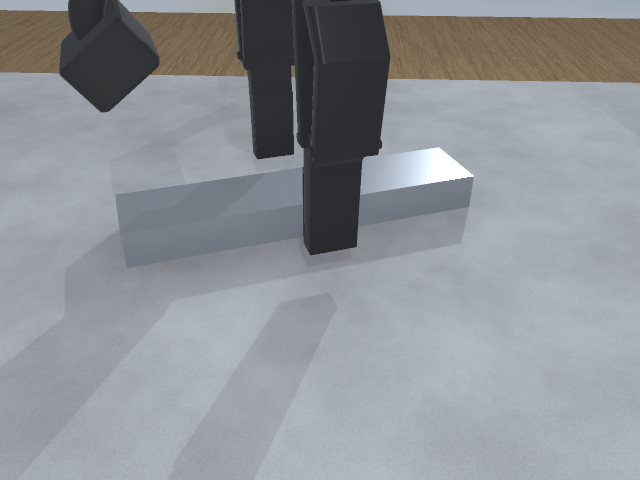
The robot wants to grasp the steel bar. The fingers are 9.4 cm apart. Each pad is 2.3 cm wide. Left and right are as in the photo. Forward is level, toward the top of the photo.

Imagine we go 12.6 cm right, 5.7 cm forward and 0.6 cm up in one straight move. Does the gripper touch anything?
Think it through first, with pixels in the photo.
Path of the gripper's tip: (298, 193) to (507, 140)
Height above the table: 1.4 cm to 1.9 cm
Nothing is in the way.
Answer: No.
